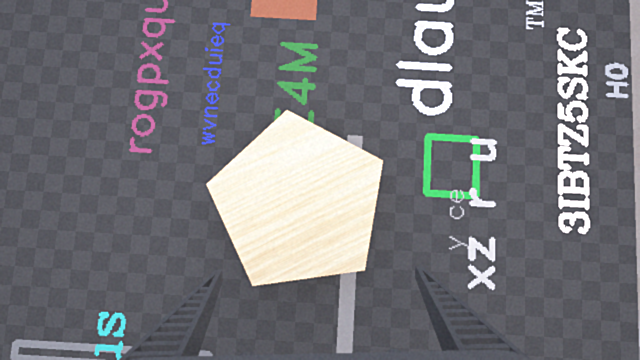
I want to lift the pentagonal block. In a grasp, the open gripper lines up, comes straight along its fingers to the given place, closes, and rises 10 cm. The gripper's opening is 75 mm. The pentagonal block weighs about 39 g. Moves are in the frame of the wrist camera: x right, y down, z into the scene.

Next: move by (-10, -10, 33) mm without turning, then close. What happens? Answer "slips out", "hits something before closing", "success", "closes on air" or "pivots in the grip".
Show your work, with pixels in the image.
Open fingertips: (216, 237) and (377, 234)
Their height above the table: 6 mm
Way in: clear.
The fingers overlap it by 11 mm from their tips.
Width at the pads: 63 mm
Once gripped, the pads press on it about 20° from head-on.
Weight: about 39 g
Center of mass: (299, 202)
The pads can hold that.
Answer: success

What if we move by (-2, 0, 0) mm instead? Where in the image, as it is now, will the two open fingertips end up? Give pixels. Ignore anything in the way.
(216, 275) and (409, 271)

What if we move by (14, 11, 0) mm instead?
(259, 302) and (451, 298)

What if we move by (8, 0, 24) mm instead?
(252, 263) and (420, 259)
